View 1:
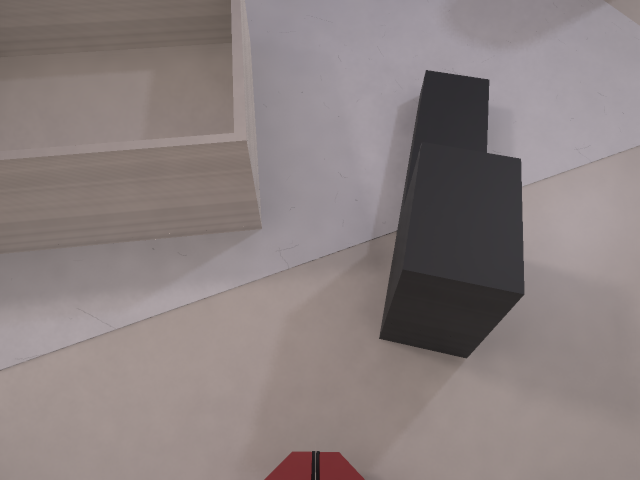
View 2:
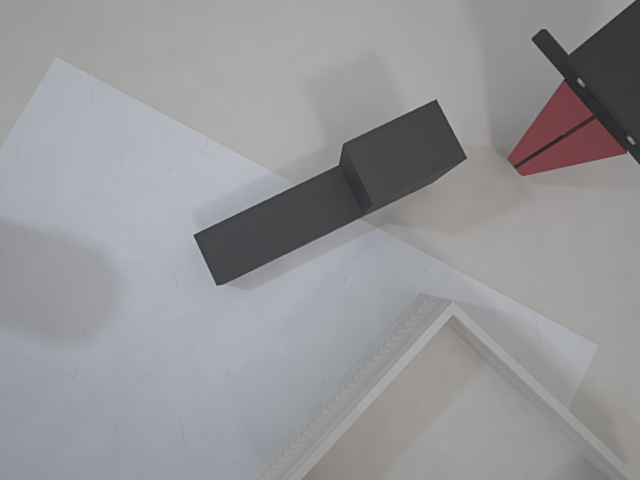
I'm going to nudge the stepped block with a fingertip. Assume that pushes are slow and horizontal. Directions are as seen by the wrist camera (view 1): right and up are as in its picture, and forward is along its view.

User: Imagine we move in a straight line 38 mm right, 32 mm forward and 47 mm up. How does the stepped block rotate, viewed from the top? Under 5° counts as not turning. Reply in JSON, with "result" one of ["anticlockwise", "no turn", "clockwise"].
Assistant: {"result": "no turn"}
